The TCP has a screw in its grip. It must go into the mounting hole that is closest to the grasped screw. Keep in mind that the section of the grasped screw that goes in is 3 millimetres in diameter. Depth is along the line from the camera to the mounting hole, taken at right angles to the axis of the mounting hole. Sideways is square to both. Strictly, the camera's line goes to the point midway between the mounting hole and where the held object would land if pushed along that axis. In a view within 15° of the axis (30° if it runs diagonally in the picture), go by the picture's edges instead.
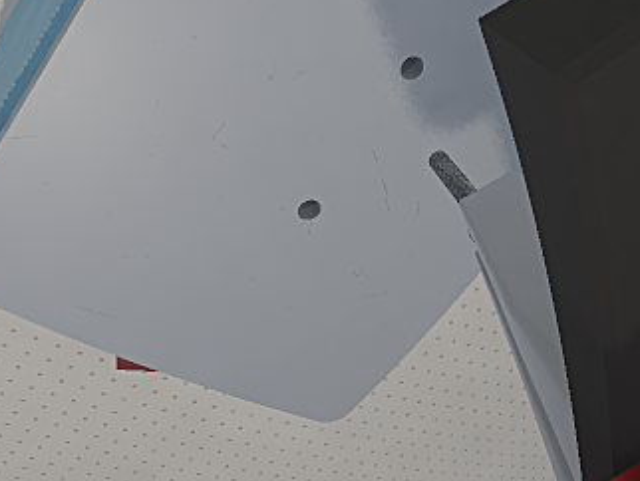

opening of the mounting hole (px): [412, 68]
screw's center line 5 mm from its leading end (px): [451, 176]
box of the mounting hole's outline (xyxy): [400, 56, 423, 79]
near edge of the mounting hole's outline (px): [405, 60]
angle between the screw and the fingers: 0°
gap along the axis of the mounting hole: 12.6 mm
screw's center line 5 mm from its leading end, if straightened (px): [451, 176]
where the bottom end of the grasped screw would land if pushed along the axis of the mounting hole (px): [406, 120]
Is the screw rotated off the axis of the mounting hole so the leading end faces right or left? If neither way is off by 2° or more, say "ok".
ok
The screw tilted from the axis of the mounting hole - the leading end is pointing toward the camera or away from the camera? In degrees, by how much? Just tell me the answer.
0°
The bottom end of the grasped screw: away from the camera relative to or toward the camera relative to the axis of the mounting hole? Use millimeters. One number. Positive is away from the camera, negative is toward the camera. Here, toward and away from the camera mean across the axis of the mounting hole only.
6.5
